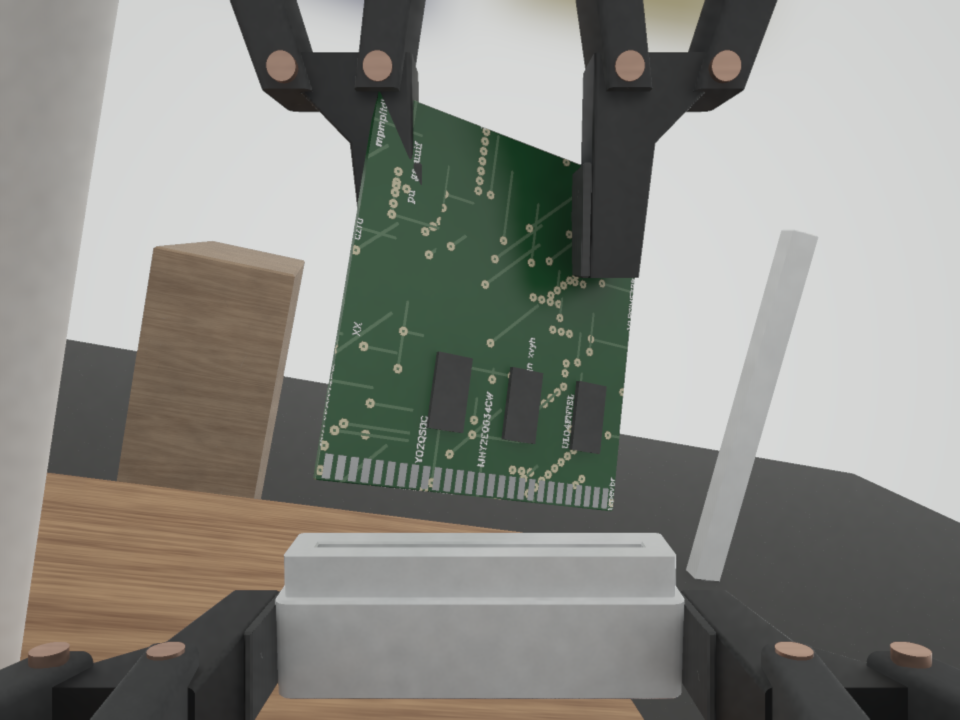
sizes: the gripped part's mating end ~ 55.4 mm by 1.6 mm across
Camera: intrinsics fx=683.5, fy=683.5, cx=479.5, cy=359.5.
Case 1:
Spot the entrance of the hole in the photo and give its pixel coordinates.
[479, 544]
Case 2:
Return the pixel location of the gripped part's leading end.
[478, 497]
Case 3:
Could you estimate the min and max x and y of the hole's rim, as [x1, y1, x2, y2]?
[317, 542, 642, 546]
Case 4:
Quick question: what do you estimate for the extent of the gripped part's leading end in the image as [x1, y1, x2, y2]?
[317, 479, 609, 511]
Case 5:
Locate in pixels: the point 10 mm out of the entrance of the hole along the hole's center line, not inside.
[479, 487]
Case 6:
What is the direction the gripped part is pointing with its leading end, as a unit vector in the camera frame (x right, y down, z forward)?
[-0.13, 0.98, -0.15]
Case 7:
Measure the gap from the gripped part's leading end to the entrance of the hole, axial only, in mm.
9.3 mm
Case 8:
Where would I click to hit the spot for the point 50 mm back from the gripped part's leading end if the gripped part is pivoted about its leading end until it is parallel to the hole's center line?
[477, 190]
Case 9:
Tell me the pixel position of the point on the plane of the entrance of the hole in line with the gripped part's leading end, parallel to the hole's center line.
[478, 551]
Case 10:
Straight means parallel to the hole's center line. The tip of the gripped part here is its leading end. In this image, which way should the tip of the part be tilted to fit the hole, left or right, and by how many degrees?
Right, 7.3 degrees
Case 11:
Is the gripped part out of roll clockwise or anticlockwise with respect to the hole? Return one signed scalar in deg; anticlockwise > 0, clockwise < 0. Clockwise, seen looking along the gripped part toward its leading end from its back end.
27.2
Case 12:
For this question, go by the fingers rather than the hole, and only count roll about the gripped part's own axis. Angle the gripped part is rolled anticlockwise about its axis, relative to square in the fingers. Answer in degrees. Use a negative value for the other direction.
28.1
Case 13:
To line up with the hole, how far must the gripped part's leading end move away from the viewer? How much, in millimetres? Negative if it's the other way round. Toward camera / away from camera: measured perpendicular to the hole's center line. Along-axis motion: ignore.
3.1
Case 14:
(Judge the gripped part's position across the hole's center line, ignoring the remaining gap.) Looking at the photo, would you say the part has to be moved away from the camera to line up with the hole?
Yes
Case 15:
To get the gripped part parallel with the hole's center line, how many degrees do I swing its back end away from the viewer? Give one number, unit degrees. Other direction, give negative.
-14.5
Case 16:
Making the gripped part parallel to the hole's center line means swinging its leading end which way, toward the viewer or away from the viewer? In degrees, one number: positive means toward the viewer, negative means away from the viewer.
-14.5
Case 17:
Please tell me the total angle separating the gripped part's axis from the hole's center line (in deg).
16.2 degrees
